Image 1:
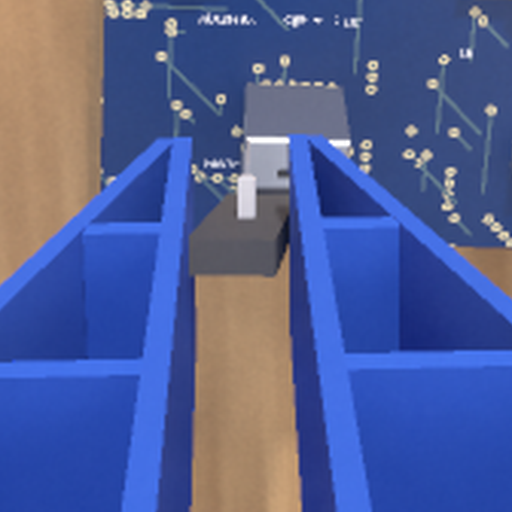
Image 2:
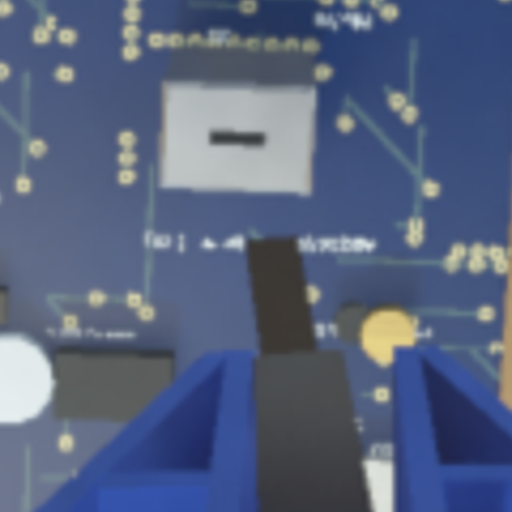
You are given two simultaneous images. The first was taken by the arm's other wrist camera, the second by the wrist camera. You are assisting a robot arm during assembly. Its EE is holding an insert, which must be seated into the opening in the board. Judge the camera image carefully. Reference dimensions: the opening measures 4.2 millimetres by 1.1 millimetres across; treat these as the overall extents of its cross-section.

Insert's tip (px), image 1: (274, 190)
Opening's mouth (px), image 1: (296, 174)
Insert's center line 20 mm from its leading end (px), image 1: (254, 220)
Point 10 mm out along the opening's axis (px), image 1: (300, 223)
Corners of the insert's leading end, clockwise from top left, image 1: (256, 187), (293, 187), (293, 193), (256, 193)
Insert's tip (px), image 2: (271, 240)
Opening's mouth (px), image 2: (237, 138)
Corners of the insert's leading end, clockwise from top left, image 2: (244, 239), (298, 235), (298, 241), (244, 245)
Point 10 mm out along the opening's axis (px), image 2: (232, 173)
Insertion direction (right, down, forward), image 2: [-0.03, -0.13, 0.99]
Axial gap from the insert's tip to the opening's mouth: 11.1 mm
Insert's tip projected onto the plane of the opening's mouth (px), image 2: (273, 196)
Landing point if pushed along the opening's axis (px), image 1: (272, 137)
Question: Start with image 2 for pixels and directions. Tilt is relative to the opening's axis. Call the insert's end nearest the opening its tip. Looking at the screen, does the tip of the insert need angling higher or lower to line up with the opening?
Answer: Lower
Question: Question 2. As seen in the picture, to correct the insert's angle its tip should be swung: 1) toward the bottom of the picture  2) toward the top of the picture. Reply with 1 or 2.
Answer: 1
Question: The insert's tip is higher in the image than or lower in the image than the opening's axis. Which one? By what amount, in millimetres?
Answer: 4.4 mm lower
